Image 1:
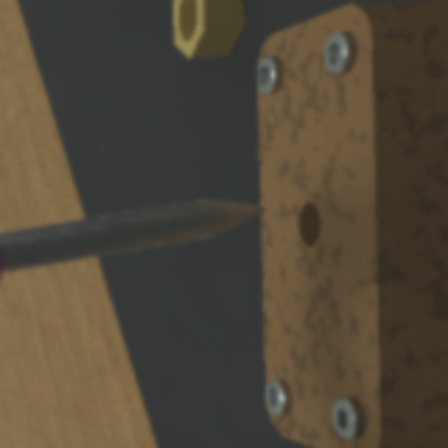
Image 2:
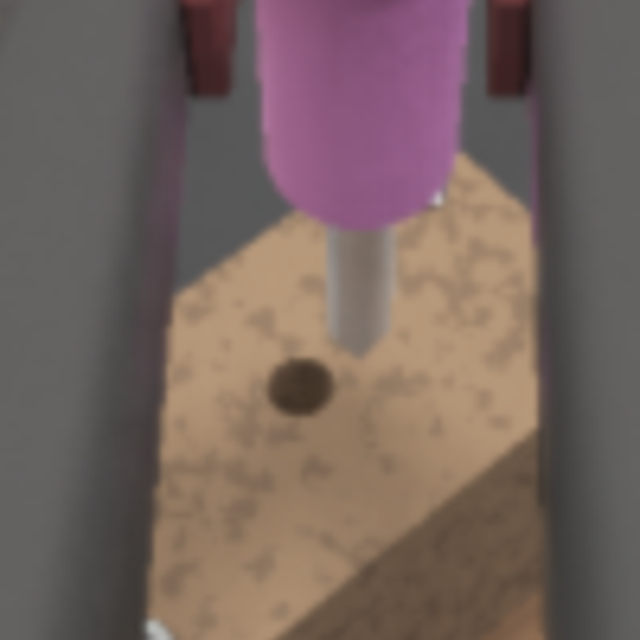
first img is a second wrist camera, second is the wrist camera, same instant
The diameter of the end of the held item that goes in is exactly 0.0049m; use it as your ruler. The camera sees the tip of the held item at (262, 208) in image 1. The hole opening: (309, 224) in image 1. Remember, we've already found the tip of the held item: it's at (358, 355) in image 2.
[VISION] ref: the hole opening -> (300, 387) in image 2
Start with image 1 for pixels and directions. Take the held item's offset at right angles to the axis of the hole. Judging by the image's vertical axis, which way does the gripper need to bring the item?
Down

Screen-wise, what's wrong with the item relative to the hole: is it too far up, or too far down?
It's too far up on the screen.

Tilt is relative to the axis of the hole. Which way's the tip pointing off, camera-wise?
Away from the camera.

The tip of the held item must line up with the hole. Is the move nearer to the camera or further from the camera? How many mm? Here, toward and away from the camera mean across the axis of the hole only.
4.9 mm further

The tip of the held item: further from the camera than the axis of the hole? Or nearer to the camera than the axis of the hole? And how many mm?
4.9 mm nearer

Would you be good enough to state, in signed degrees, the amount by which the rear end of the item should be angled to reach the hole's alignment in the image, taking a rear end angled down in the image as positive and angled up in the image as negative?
-6°

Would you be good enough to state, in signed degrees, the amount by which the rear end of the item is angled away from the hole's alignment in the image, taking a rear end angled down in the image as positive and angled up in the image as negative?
+6°

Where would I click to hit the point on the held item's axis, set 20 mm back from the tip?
(111, 234)

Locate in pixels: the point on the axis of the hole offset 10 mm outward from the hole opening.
(229, 228)

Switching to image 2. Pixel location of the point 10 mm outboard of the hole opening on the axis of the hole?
(295, 318)

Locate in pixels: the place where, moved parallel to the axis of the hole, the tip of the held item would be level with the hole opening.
(361, 410)

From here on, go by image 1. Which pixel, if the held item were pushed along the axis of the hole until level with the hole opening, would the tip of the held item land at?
(328, 204)
